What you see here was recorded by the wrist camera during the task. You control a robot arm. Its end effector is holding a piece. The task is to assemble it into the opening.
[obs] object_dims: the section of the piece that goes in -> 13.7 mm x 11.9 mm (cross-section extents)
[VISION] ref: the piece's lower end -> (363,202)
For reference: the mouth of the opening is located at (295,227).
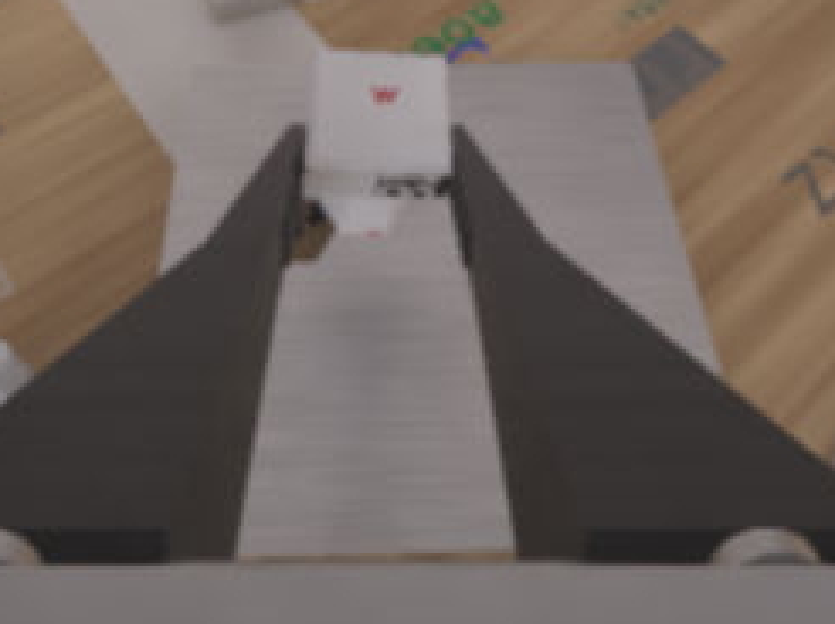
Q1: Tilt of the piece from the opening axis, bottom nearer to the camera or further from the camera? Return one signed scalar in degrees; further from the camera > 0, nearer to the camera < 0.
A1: 2
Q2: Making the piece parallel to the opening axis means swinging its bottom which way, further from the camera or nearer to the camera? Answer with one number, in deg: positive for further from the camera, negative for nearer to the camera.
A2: -2
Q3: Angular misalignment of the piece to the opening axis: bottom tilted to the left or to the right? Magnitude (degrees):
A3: left, 4°
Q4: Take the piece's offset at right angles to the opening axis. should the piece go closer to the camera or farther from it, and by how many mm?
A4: farther from the camera, 8.9 mm
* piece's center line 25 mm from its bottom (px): (377,121)
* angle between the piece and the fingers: 52°
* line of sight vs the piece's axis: 27°
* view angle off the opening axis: 26°
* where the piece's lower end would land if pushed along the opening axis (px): (361,267)
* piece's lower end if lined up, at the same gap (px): (287,160)
